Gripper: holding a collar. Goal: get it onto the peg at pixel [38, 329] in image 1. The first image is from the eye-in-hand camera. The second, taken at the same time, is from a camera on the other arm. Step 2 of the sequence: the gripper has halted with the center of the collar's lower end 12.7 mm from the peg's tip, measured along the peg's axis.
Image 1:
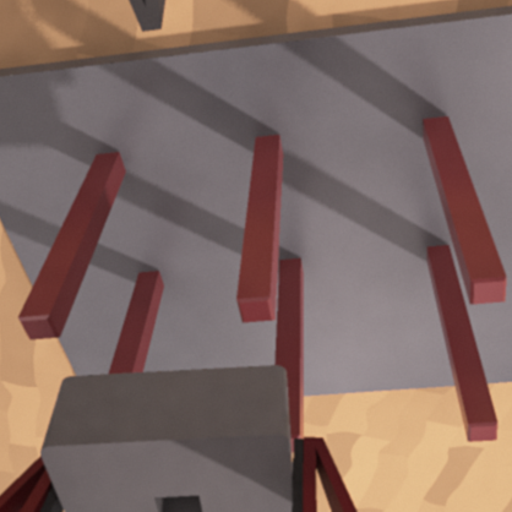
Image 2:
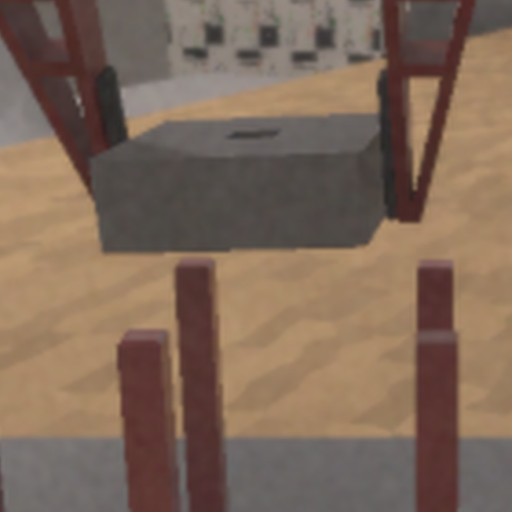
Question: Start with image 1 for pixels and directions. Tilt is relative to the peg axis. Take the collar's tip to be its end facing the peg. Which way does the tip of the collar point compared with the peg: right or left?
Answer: Left

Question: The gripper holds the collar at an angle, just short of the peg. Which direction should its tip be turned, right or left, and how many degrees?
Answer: Right, 2.8 degrees

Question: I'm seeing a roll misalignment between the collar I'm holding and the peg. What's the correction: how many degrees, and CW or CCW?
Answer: 5.6° CCW

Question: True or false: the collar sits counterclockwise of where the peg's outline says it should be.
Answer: False.

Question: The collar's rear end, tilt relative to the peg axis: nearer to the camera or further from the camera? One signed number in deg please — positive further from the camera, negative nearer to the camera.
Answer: -1.4

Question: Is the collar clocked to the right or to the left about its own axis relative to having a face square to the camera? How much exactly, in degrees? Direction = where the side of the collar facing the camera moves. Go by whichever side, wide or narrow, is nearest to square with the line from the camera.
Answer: Left, 10.8°

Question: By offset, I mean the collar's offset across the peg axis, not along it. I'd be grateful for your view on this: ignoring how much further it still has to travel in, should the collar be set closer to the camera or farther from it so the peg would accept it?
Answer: closer

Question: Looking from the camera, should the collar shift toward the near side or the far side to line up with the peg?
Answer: Near side

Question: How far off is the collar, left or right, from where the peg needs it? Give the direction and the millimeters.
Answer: 32.6 mm right

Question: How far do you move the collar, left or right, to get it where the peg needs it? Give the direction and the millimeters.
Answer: 32.6 mm left
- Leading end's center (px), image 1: [187, 437]
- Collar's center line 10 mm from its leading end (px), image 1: [181, 489]
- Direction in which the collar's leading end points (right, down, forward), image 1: [-0.03, -0.55, 0.84]
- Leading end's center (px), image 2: [262, 221]
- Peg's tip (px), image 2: [437, 335]
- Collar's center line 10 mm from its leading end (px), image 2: [255, 157]
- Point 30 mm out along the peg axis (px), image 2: [438, 128]
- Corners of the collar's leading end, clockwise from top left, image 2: [97, 255], [175, 199], [401, 192], [368, 248]
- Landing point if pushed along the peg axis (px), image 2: [265, 299]
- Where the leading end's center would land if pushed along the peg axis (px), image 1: [196, 381]
